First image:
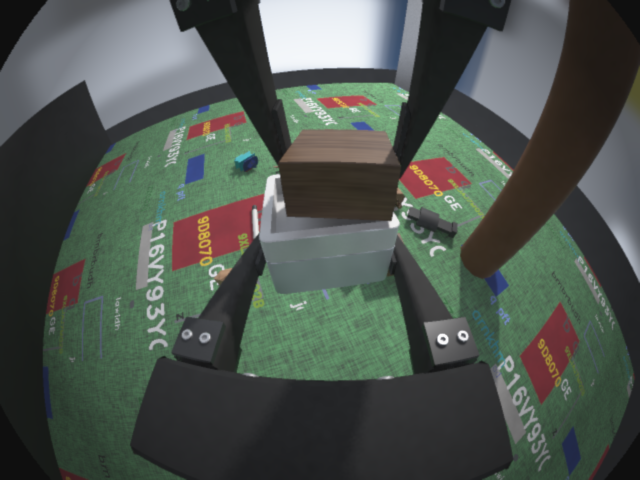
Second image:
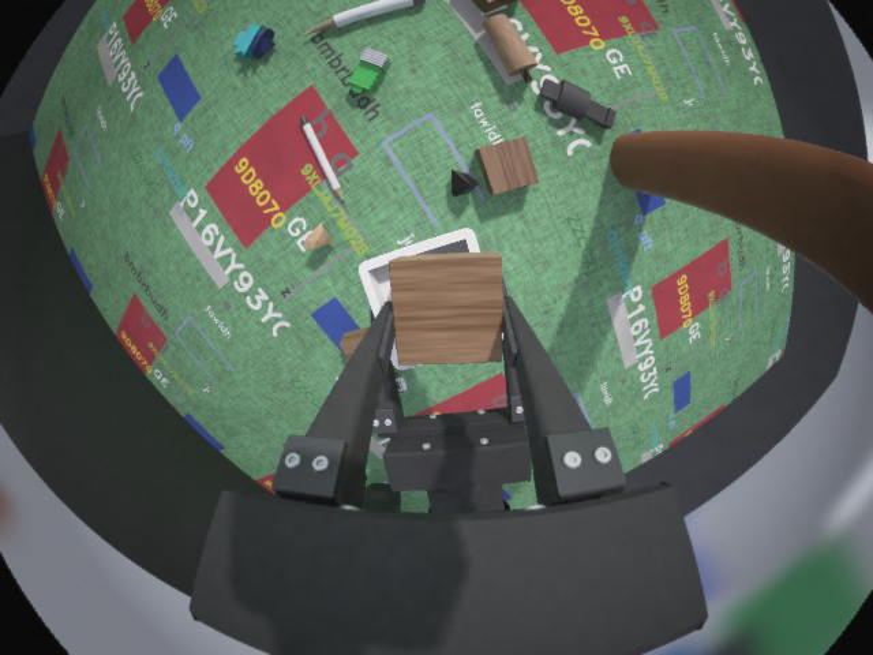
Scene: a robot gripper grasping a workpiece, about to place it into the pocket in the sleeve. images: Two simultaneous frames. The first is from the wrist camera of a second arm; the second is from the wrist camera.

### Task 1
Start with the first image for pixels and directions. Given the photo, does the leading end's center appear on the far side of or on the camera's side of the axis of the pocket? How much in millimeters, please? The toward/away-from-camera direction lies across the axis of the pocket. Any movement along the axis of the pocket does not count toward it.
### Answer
0.9 mm to the far side
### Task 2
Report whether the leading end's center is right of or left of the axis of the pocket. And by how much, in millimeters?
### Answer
9.0 mm right
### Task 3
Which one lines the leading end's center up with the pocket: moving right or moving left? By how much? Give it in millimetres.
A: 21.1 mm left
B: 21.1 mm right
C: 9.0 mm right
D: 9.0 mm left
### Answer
D
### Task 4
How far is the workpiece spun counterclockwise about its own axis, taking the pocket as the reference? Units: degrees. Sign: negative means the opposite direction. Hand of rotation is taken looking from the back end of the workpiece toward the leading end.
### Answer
-15
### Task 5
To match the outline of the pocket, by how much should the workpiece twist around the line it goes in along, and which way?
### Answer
Anticlockwise, 15°.
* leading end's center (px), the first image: (341, 191)
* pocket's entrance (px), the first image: (323, 195)
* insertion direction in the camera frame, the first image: [0.01, 0.74, 0.67]
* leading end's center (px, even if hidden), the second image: (449, 299)
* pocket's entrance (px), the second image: (431, 303)
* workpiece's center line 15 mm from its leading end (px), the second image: (448, 307)
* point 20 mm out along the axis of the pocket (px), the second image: (427, 313)
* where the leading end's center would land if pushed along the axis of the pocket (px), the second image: (449, 299)
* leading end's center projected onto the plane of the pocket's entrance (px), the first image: (341, 194)
